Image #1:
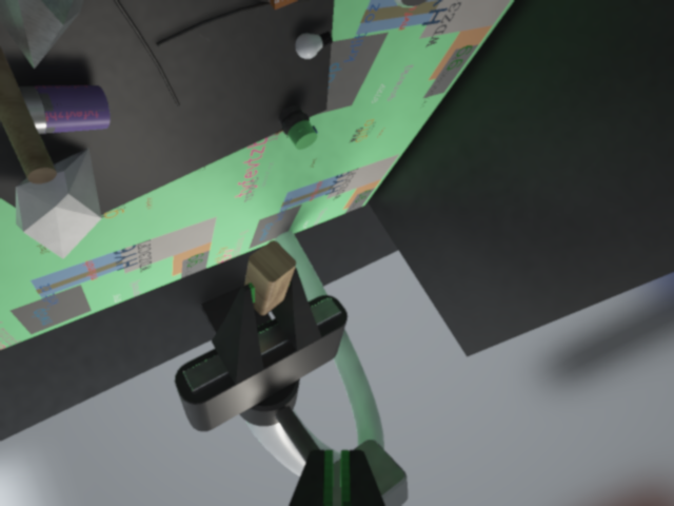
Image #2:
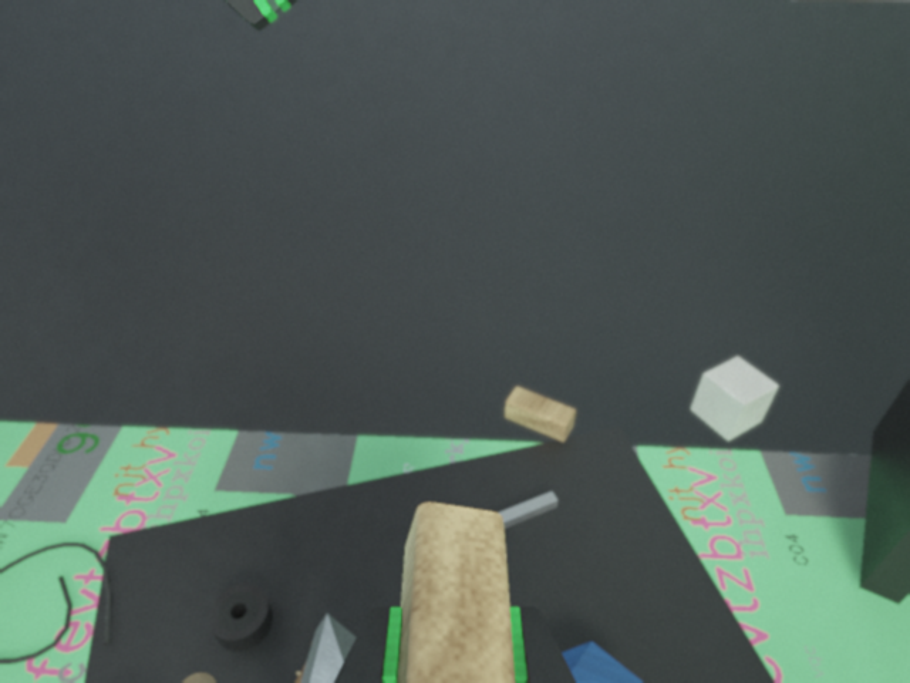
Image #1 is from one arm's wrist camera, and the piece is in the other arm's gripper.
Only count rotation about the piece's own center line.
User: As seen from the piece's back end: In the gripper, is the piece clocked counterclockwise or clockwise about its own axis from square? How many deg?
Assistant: clockwise, 13 degrees
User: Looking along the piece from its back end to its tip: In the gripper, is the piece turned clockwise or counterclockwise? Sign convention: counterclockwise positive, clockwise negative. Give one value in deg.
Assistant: -13
